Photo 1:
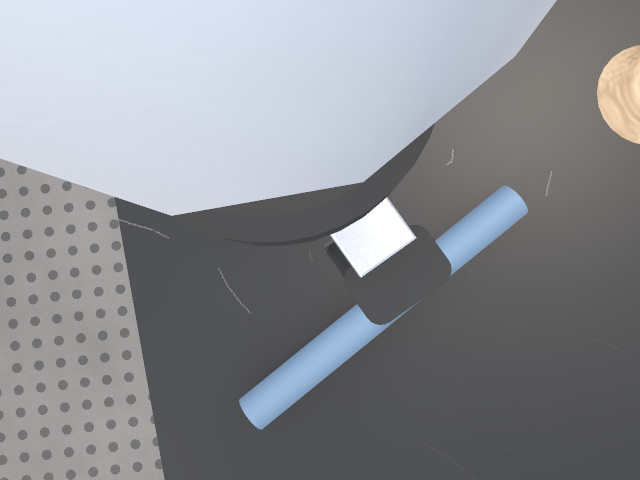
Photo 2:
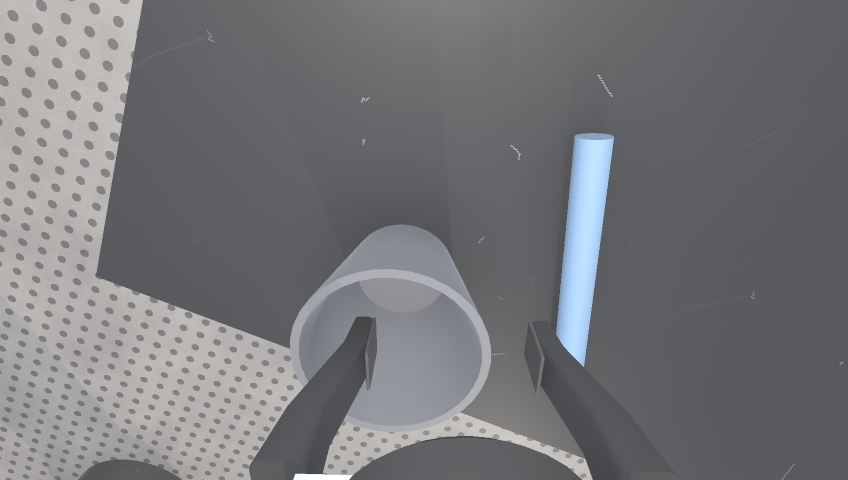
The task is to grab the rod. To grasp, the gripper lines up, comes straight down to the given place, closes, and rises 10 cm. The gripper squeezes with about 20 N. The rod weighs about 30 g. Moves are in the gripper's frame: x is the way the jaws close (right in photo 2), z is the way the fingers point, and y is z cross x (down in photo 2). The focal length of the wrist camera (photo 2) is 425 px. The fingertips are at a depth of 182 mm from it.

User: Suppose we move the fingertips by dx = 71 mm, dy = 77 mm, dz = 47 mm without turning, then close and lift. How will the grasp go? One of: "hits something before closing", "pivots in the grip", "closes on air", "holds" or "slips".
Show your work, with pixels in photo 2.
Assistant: Open fingertips: (508, 394) and (615, 397)
Their height above the table: 8 mm
Way in: clear.
The fingers overlap it by 9 mm from their tips.
Width at the pads: 16 mm
Once gripped, the pads press on it head-on.
Weight: about 30 g
Center of mass: (577, 284), 74 mm horizontally from the middle of where it's gripped
The pads can hold that.
Answer: holds
